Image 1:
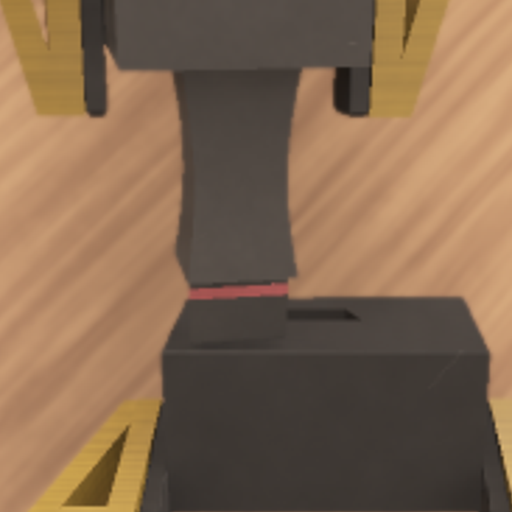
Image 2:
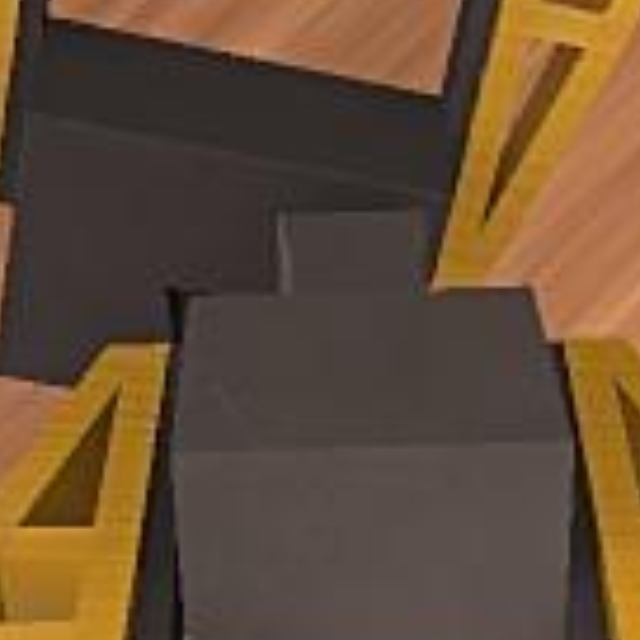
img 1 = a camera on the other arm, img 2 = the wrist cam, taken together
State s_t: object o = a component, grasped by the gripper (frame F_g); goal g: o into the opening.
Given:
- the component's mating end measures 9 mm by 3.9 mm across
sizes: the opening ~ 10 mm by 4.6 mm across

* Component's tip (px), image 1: (235, 333)
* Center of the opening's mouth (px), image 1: (311, 314)
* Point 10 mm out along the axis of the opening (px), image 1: (311, 212)
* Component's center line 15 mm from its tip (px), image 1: (234, 170)
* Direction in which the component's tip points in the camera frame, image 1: [-0.02, 0.84, 0.54]
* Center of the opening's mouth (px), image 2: (227, 326)
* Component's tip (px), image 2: (350, 237)
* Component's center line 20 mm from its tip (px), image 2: (359, 359)
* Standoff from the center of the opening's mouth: 0.5 mm
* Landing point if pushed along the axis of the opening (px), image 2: (350, 233)
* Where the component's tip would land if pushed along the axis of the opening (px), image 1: (235, 338)
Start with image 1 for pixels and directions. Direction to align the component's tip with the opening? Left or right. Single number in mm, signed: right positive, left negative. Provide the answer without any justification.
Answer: +7.5
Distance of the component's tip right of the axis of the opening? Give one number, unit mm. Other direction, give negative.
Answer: -7.5
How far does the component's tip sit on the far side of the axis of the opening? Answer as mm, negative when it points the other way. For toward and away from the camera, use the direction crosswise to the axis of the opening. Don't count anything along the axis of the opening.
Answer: -8.9
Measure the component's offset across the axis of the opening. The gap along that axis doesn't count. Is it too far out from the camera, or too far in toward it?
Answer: Too far in toward the camera, 8.9 mm.
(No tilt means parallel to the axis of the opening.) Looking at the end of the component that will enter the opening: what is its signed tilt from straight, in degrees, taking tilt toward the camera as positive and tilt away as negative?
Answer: -8°
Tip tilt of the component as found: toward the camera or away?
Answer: As found, the tip is tilted 8° away from the camera.
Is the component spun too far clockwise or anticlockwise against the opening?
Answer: anticlockwise
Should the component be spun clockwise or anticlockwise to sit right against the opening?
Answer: clockwise
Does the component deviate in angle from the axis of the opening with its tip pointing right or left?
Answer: Left
